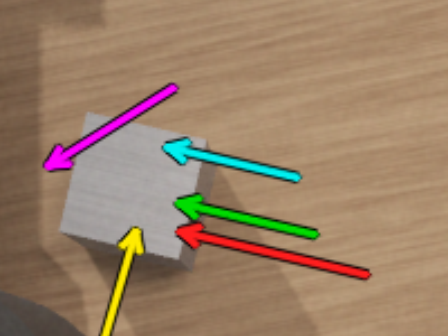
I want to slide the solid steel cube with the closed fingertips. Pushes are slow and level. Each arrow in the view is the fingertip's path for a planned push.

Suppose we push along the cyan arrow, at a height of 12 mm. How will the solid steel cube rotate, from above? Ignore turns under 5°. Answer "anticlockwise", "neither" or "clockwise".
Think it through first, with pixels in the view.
The push goes from (296, 177) to (167, 147).
In the view, it goes mostly left.
The center of mass is at (142, 196).
The push's line passes above the center of mass.
Pushing left, above the center of mass, turns it counterclockwise.
Answer: anticlockwise
